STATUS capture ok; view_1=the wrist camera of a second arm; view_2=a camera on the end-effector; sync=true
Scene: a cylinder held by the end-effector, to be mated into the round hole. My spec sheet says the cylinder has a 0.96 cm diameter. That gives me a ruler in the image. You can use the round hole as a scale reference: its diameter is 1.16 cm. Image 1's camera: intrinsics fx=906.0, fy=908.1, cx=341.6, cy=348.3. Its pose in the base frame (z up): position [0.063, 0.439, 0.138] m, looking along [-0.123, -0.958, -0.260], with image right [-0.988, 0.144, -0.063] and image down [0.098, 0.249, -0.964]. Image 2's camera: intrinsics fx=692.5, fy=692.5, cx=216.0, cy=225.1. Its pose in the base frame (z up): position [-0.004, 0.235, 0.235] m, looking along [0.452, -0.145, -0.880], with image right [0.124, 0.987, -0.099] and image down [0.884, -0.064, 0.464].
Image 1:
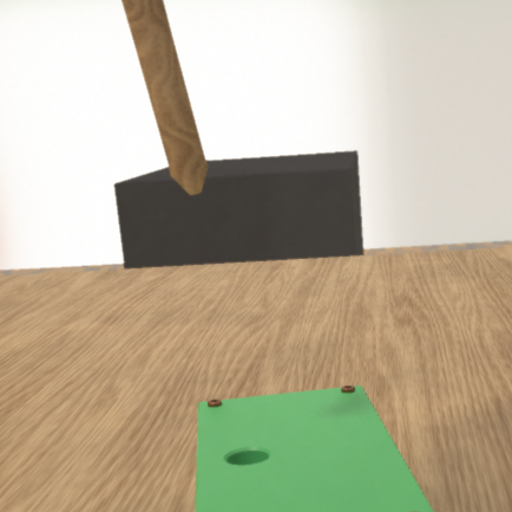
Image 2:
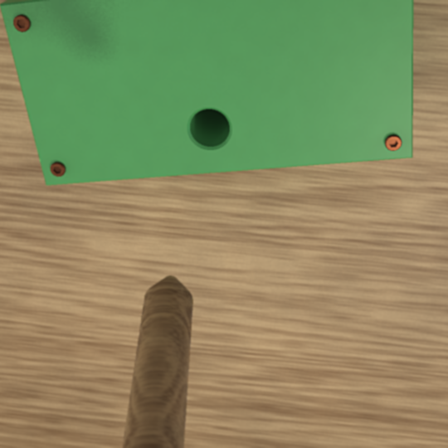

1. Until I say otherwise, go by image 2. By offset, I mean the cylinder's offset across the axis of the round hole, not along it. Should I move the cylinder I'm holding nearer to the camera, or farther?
I should move it nearer.

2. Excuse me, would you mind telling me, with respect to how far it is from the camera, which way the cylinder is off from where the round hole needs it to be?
Too far from the camera

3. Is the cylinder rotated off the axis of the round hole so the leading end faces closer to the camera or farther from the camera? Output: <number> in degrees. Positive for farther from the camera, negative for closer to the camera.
-7

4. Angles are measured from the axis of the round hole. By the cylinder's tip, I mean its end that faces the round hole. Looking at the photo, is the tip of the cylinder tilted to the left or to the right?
To the left.

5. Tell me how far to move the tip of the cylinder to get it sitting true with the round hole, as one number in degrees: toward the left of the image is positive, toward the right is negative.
-7°
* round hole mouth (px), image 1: (247, 455)
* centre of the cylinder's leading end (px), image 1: (195, 193)
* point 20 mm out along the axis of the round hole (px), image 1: (240, 385)
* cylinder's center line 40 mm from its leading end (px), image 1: (150, 28)
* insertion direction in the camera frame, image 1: [0.06, 0.96, 0.26]
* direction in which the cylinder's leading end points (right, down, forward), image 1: [0.21, 0.92, 0.34]
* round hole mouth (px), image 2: (209, 128)
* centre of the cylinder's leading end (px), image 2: (170, 280)
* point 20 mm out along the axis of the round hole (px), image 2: (201, 154)
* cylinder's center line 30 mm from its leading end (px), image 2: (158, 400)
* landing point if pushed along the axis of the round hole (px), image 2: (209, 150)
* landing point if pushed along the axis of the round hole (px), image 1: (223, 457)
